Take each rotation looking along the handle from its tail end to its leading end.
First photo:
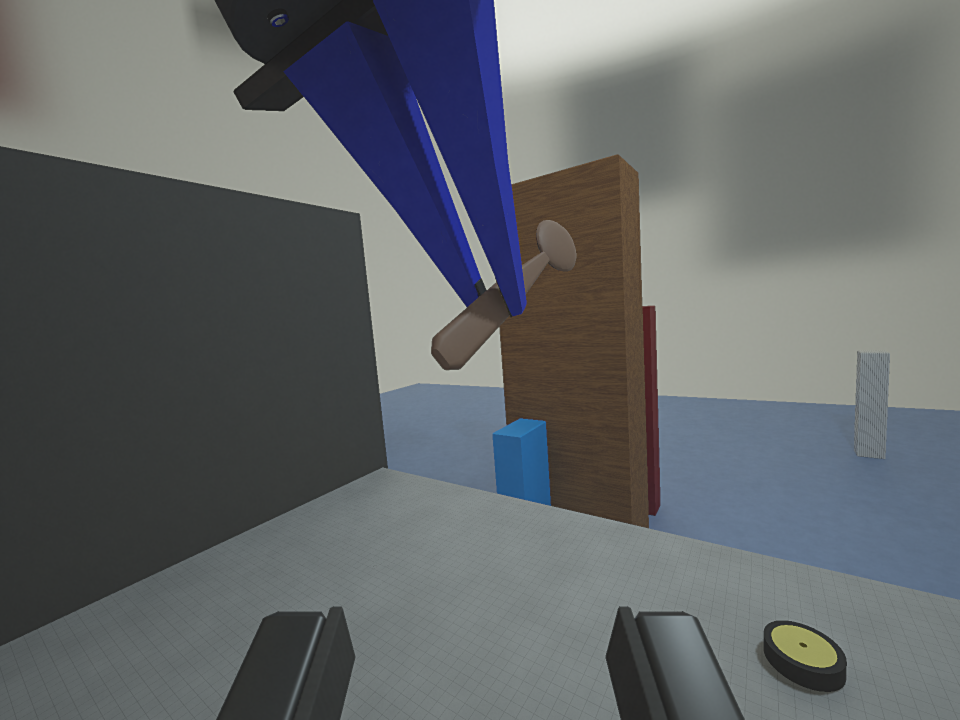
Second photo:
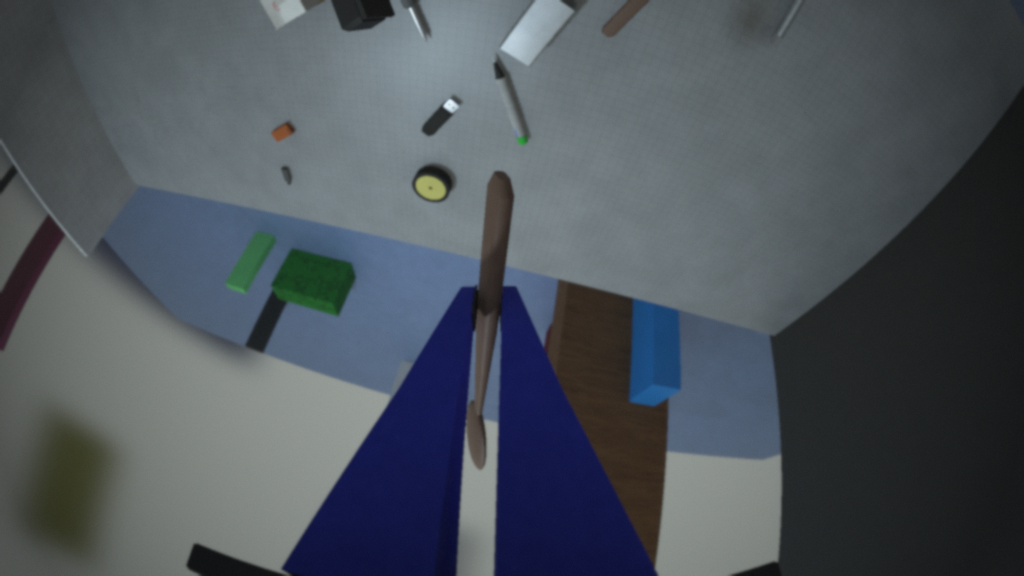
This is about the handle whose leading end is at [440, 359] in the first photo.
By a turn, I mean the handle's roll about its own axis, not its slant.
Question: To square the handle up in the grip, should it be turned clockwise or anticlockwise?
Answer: Anticlockwise
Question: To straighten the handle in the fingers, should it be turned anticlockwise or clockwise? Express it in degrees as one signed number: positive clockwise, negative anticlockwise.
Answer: -17
